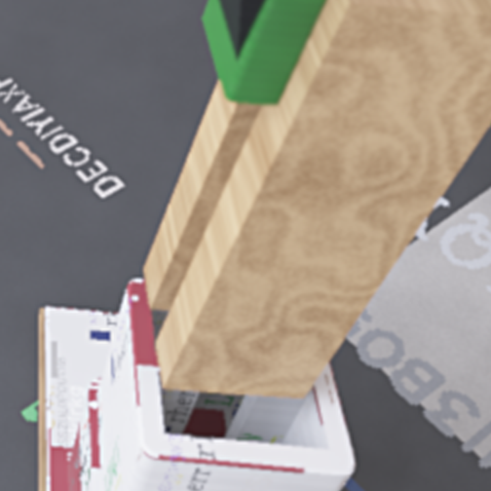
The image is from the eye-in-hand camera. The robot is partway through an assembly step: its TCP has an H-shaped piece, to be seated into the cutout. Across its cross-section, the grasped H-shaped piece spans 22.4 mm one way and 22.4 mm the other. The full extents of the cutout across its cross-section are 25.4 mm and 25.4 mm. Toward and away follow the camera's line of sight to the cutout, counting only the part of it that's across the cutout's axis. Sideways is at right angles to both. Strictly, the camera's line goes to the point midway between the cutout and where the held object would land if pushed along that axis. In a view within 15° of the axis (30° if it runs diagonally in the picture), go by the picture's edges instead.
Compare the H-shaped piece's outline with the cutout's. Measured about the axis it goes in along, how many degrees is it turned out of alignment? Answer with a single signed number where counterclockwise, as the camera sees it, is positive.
+3 degrees

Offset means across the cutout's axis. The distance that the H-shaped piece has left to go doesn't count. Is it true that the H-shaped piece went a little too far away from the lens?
Yes

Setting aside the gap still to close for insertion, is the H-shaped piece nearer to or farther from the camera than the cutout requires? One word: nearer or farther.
farther

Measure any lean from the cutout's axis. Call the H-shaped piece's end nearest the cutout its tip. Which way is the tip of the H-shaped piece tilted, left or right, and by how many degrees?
Left, 3 degrees

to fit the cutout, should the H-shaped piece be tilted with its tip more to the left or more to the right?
right

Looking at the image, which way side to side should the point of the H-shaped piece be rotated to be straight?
Right

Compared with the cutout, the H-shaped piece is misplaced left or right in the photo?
Left
